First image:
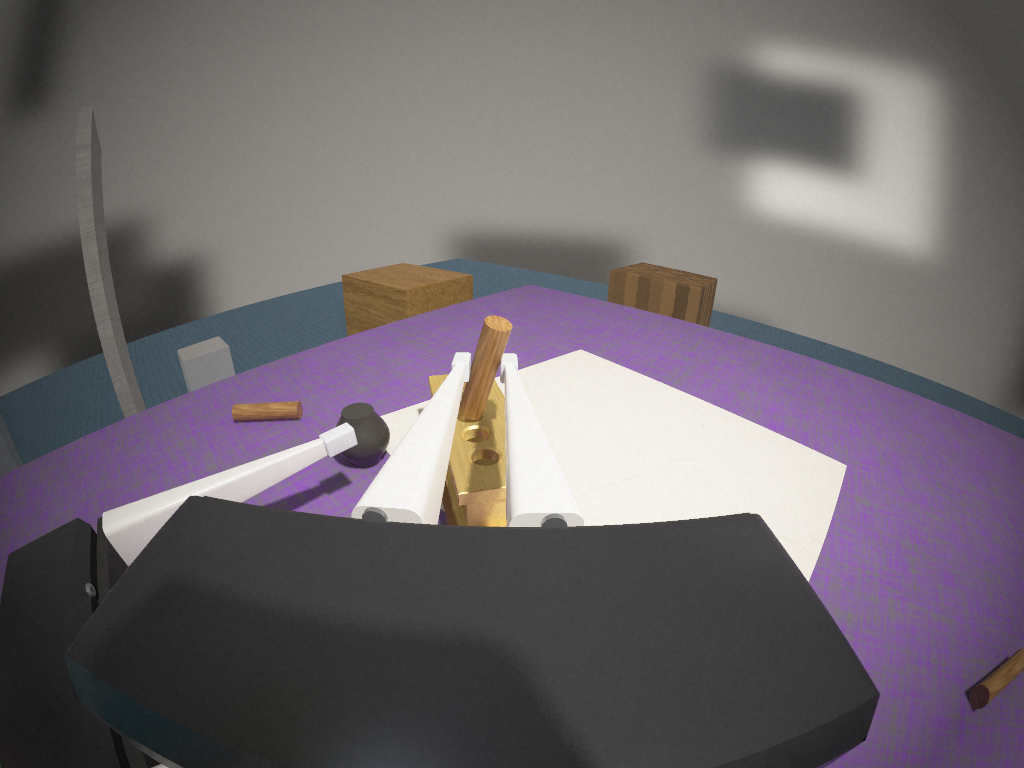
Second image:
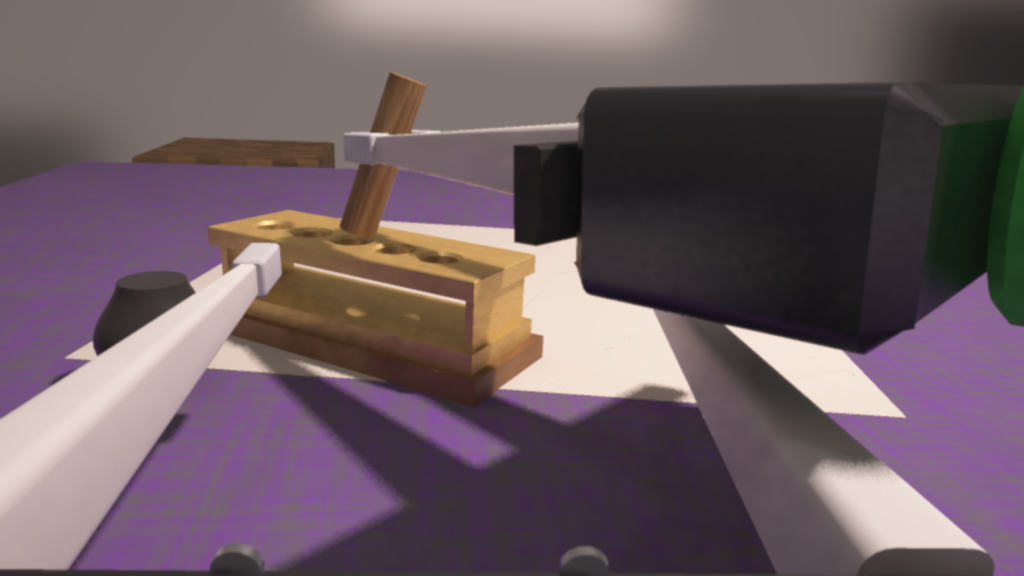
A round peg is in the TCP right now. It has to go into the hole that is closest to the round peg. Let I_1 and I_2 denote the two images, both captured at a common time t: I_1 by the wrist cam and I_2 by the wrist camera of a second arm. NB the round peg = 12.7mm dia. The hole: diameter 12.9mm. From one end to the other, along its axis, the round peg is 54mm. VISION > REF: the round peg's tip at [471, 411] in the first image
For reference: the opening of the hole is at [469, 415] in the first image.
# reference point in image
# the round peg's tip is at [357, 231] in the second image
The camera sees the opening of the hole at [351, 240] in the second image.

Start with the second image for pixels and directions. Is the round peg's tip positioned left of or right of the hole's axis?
Right
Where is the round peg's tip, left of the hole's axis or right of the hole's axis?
Right
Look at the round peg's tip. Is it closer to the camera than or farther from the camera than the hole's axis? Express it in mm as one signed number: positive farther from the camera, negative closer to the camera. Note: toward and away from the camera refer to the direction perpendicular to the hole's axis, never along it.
-1.1
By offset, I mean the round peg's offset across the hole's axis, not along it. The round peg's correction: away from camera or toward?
Away from the camera.
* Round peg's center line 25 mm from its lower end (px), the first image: [482, 374]
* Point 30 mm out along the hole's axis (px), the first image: [468, 362]
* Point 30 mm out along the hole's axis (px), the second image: [350, 152]
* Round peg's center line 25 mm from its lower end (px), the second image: [380, 162]
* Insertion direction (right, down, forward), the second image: [-0.05, 0.95, 0.30]
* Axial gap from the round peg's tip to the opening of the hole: 3.4 mm
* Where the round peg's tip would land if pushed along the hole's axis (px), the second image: [357, 240]
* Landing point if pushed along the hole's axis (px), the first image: [471, 416]
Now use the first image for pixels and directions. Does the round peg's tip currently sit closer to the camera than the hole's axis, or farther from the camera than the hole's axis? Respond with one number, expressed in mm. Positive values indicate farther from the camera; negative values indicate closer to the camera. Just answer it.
-2.0
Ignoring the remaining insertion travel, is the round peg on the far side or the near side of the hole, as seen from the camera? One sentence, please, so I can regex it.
It is on the near side.
